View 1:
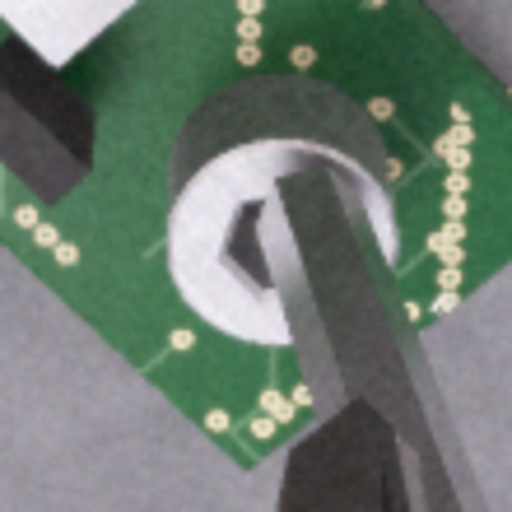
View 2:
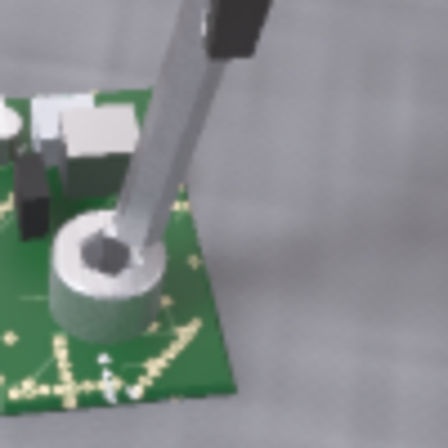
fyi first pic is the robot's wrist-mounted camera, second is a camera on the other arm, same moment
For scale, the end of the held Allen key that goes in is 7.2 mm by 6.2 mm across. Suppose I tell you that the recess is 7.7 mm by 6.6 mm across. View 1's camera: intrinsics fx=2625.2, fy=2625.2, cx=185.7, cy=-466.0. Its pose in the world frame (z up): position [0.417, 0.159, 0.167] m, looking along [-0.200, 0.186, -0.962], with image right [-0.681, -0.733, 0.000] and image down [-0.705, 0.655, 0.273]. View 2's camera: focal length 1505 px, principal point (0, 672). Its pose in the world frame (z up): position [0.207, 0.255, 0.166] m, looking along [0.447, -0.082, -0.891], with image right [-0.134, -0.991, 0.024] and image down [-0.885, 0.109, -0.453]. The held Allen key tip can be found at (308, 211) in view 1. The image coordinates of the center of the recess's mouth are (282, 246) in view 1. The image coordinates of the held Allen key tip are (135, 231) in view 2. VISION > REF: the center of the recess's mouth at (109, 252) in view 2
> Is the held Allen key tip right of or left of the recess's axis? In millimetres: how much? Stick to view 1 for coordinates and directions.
right, 1.9 mm
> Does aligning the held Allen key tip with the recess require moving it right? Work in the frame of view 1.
no
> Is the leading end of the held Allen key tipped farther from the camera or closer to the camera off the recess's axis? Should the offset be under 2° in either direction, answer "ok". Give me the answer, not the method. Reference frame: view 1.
farther
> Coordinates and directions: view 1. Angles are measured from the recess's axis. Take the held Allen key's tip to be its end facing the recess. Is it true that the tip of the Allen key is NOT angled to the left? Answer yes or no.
no
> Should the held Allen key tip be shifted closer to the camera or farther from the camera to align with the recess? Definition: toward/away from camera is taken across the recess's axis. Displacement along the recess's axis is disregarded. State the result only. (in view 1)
farther
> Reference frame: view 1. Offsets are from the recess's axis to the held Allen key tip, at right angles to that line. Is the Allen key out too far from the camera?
No
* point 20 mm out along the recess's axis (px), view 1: (294, 427)
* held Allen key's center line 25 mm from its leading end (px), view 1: (380, 411)
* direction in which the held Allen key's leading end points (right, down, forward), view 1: [-0.12, -0.20, 0.97]
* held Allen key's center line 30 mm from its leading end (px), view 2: (198, 51)
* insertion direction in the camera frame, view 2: [-0.02, 0.45, 0.89]
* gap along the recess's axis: 1.7 mm
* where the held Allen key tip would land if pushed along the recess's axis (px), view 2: (134, 240)
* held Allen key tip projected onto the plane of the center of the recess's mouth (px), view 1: (307, 197)
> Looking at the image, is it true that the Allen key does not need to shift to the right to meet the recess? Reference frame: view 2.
Yes
